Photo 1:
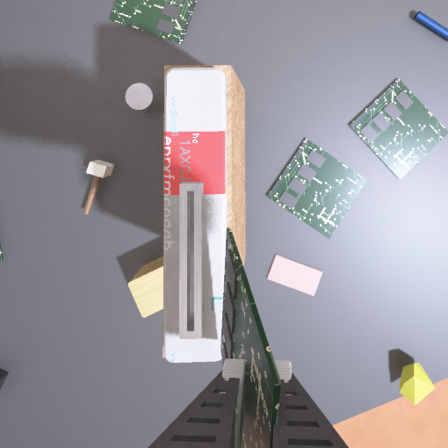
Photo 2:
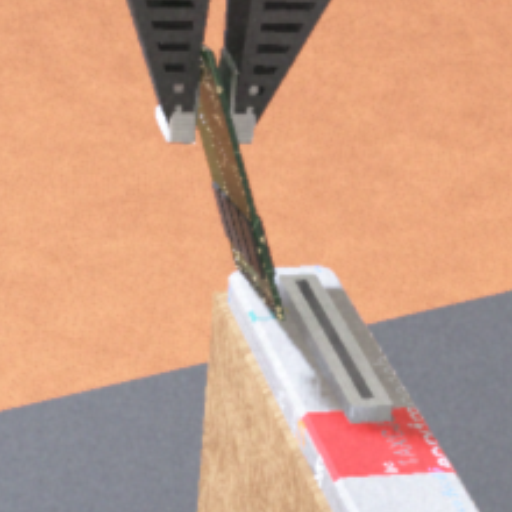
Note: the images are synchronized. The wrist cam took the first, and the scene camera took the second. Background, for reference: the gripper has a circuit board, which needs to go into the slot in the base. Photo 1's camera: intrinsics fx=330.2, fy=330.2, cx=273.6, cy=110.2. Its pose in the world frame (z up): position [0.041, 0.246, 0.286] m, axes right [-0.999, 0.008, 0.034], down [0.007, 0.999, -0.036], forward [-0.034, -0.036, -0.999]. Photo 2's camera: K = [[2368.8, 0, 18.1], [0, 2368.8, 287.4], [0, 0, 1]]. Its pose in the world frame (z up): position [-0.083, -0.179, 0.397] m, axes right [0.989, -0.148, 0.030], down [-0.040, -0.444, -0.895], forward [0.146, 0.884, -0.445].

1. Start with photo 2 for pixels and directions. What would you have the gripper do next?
Tilt the circuit board's tail end 19 degrees right and 10 degrees to the near side, pivoting on its leading end. Roll it 2 degrees counterclockwise, as seen from its tail end. Shift the circuit board 18.4 mm right and 4.8 mm to the near side. Then push it straight in.
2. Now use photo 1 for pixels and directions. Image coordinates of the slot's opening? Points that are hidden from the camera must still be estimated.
[190, 260]
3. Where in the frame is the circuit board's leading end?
[225, 291]
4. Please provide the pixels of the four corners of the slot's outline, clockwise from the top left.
[187, 191], [194, 190], [194, 331], [186, 331]
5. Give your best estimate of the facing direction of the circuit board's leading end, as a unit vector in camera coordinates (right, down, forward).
[-0.30, -0.22, 0.93]
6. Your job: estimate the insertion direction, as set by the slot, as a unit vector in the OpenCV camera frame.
[-0.03, 0.04, 1.00]
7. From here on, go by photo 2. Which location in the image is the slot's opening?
[332, 336]
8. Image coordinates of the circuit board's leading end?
[259, 292]
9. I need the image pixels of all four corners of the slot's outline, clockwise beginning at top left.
[294, 280], [306, 279], [375, 398], [361, 398]
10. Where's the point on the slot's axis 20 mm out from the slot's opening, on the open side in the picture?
[340, 261]
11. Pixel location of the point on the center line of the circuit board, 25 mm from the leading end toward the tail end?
[233, 194]
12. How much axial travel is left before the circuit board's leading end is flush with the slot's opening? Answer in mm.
7.5 mm
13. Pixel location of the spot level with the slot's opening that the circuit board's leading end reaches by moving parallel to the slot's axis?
[257, 320]
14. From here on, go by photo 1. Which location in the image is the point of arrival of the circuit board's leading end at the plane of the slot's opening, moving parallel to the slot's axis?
[227, 282]
